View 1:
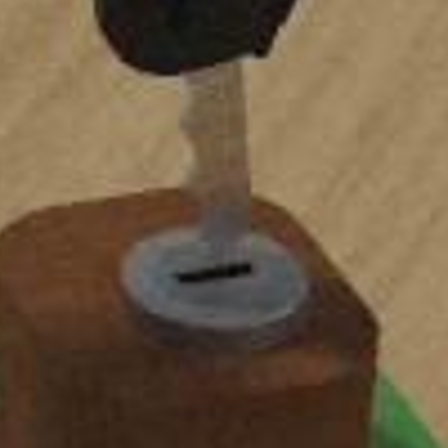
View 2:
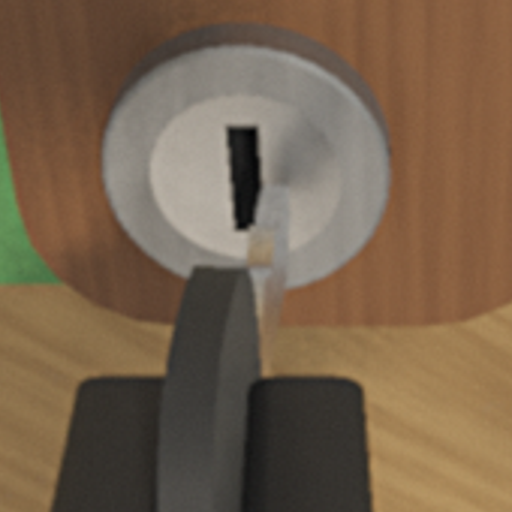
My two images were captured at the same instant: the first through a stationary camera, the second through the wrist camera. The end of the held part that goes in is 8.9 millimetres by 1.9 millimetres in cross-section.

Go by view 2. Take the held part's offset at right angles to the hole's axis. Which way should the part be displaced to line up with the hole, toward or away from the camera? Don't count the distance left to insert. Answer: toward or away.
toward
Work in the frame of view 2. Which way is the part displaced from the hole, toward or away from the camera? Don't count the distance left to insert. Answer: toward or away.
away
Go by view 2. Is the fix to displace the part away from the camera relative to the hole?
No
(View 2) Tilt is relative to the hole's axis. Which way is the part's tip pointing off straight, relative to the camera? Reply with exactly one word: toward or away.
away
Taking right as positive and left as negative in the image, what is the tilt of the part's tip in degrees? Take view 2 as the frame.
3°
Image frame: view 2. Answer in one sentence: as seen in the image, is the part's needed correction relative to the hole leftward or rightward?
Its needed correction is leftward.
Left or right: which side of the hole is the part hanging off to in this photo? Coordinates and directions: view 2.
right
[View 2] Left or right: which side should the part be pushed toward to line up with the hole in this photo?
left
